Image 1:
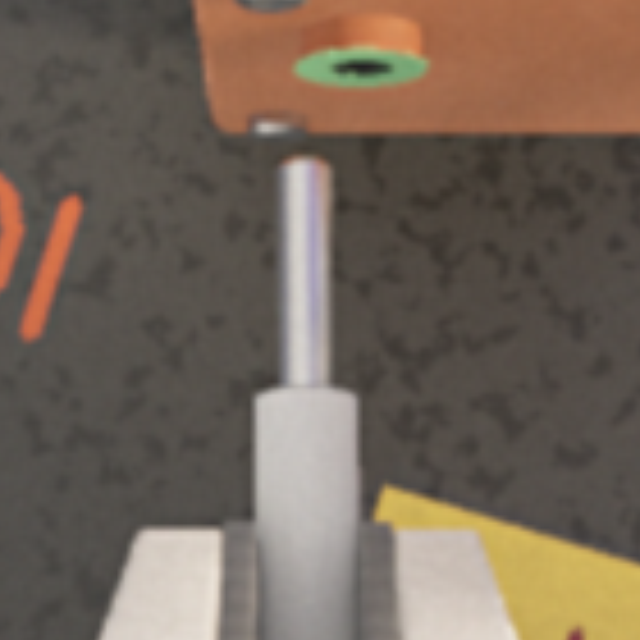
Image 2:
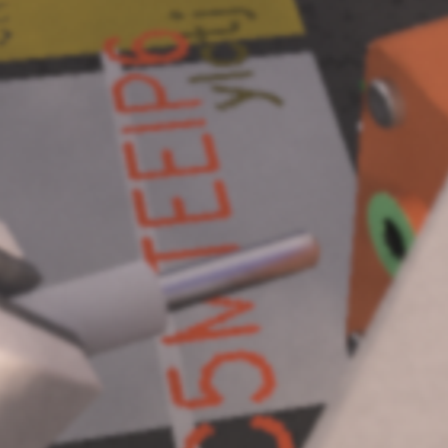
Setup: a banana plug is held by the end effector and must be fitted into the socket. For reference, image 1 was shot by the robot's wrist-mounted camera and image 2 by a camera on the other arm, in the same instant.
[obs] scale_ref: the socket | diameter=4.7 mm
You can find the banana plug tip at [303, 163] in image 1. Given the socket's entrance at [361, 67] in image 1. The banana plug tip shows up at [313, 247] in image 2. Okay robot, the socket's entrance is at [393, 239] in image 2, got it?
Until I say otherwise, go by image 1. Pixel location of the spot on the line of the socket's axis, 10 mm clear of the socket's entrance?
[363, 198]
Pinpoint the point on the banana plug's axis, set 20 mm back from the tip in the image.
[306, 426]
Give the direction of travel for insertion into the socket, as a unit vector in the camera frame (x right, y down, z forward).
[-0.01, -1.00, 0.04]
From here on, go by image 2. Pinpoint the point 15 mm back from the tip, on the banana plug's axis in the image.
[179, 288]
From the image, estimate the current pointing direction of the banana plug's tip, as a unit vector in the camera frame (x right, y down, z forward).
[0.83, -0.23, 0.51]
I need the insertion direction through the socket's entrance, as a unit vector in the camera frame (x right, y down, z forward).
[0.84, -0.29, 0.46]
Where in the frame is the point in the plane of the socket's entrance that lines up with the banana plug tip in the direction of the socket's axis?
[370, 226]
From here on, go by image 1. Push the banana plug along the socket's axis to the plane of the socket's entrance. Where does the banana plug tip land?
[302, 74]
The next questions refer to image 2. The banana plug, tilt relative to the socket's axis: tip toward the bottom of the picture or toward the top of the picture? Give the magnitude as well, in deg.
Down, 3°
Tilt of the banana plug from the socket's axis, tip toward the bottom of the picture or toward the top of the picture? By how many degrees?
Down, 3°
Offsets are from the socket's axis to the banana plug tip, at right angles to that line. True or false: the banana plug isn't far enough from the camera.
False
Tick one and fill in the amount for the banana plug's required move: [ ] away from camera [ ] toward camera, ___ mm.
Toward camera, 4.2 mm
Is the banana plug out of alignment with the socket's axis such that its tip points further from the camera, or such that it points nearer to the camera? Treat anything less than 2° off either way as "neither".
Further
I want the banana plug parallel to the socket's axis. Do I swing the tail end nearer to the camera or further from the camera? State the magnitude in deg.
Further, 4°
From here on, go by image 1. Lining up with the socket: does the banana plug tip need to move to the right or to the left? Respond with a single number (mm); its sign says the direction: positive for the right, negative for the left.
4.3
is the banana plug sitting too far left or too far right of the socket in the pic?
too far left
